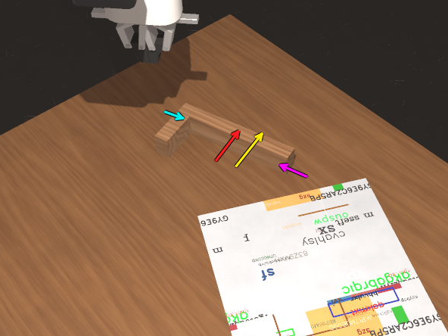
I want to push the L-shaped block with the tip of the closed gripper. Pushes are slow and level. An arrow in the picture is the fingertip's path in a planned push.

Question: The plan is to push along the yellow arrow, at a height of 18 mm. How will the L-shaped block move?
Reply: It slides, and turns counterclockwise by about 25° (seen from above).
